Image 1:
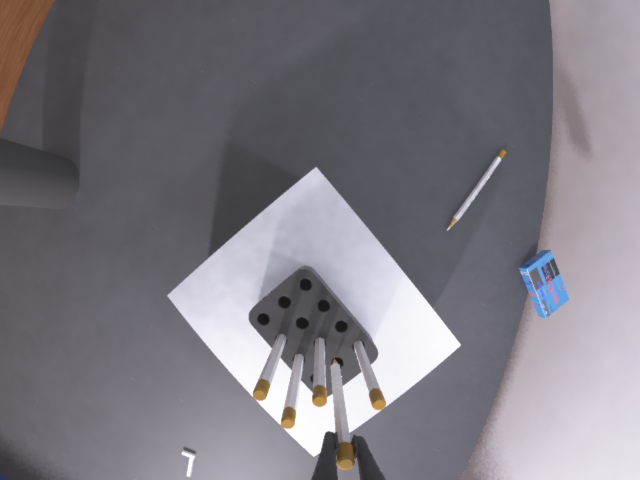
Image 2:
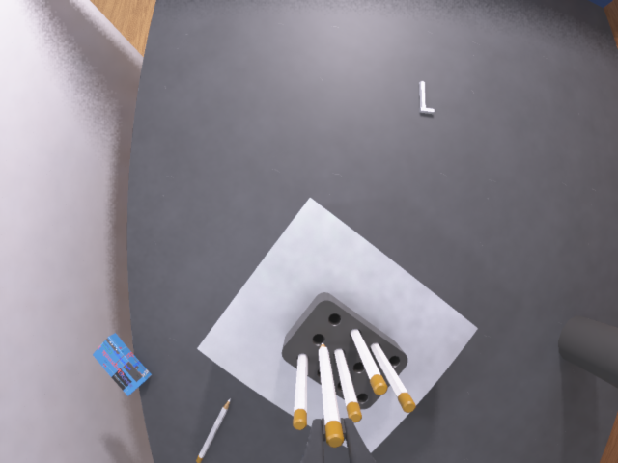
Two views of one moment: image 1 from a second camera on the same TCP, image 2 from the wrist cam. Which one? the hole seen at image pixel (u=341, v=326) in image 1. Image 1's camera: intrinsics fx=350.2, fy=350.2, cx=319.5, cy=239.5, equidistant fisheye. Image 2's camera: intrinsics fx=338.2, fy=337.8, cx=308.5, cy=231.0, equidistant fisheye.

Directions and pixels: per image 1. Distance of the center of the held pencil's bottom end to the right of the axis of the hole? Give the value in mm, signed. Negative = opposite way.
-10

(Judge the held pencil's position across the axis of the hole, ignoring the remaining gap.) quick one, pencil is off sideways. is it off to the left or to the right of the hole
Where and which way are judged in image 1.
to the left

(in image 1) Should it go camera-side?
Yes.

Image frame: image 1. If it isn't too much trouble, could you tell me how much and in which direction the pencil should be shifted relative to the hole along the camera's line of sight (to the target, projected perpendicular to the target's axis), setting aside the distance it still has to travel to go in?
26 mm toward the camera
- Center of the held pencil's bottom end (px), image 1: (334,359)
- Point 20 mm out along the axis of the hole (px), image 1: (342,333)
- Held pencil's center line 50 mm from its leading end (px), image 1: (337,384)
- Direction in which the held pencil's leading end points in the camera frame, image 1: [0.00, 0.00, 1.00]
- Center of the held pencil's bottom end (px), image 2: (322,343)
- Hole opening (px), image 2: (323,373)
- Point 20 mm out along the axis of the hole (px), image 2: (324,382)
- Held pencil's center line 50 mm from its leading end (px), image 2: (325,366)
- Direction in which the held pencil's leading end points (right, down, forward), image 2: [0.00, 0.00, 1.00]
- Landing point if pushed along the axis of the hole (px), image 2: (322,343)
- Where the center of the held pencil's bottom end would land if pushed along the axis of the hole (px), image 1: (334,359)
